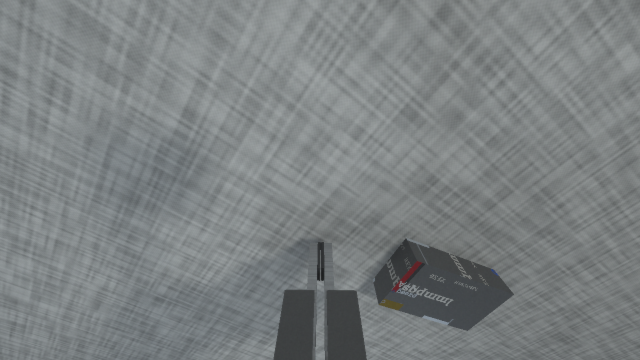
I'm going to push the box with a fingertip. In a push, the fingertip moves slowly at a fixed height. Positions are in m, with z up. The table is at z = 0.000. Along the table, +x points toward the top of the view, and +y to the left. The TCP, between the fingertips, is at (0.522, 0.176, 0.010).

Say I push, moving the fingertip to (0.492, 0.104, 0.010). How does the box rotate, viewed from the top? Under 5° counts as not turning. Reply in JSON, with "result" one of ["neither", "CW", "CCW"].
{"result": "neither"}

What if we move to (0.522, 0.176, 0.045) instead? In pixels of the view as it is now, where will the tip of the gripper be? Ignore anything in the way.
(320, 297)

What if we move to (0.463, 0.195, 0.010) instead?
(296, 305)

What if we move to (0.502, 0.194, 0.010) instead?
(294, 269)

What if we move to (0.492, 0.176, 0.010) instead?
(320, 279)
